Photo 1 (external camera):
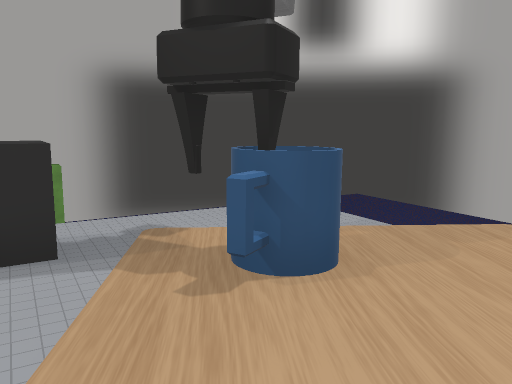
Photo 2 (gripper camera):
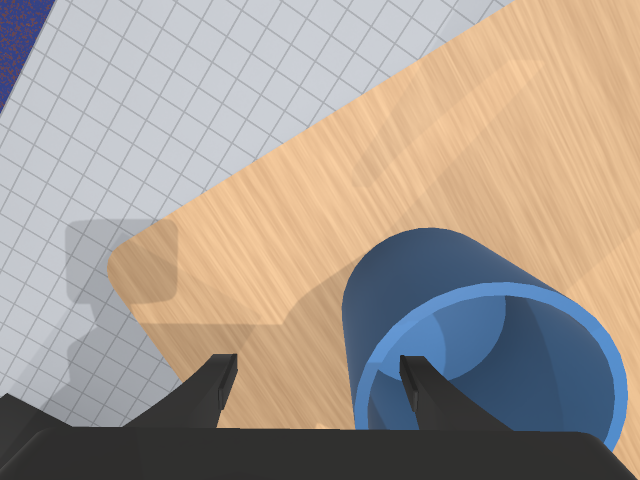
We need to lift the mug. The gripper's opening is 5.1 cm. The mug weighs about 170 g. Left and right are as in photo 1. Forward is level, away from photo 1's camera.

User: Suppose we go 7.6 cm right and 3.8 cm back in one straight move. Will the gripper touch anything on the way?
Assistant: Yes.
